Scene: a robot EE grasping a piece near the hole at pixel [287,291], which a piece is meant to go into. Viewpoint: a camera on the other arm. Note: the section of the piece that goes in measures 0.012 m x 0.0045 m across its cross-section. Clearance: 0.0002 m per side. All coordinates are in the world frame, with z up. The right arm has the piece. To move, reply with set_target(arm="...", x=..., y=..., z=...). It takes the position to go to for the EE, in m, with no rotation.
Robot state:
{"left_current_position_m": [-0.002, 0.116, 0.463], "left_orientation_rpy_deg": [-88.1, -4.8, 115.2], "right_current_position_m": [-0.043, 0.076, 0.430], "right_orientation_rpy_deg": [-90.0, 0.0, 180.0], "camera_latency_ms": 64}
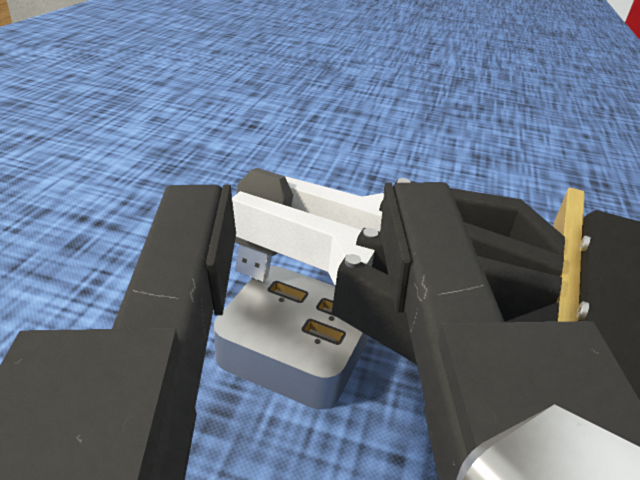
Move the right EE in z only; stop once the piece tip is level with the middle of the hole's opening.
set_target(arm="right", x=-0.043, y=0.076, z=0.428)

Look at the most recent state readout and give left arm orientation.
[-88.1, -4.8, 115.2]
